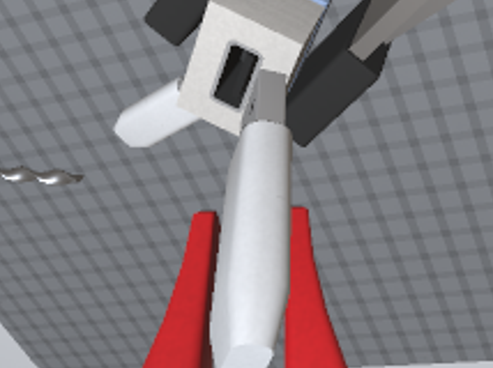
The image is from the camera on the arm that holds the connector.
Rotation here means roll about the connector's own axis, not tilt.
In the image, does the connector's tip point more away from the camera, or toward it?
away
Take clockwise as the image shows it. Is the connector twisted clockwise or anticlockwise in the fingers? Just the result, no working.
clockwise
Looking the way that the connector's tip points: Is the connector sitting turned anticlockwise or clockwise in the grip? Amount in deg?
clockwise, 20°
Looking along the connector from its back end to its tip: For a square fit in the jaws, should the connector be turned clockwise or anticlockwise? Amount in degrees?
anticlockwise, 20°
